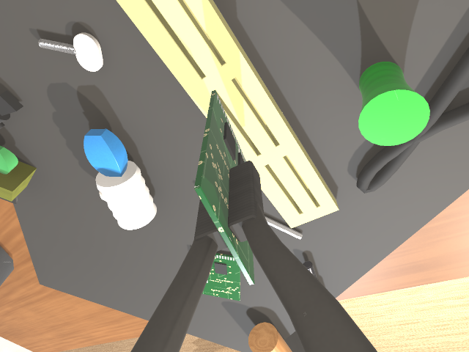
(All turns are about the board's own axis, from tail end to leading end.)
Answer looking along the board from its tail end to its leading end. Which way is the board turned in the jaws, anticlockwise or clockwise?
clockwise

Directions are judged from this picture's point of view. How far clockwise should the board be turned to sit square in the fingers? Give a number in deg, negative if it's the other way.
-7
